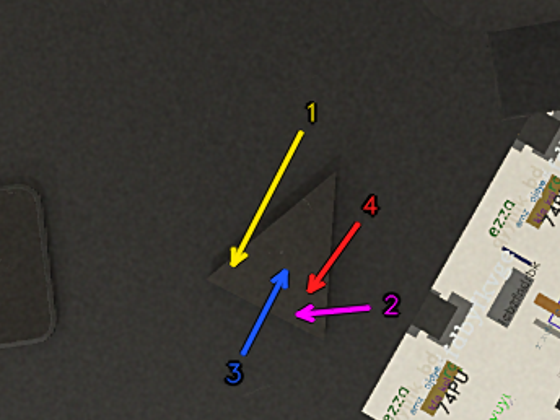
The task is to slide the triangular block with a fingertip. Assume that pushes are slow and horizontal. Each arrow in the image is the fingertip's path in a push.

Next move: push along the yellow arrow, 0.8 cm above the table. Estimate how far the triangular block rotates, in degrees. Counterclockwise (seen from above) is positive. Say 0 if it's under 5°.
13

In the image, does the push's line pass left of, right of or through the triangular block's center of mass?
Left of it

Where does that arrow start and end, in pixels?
From (300, 132) to (233, 263)
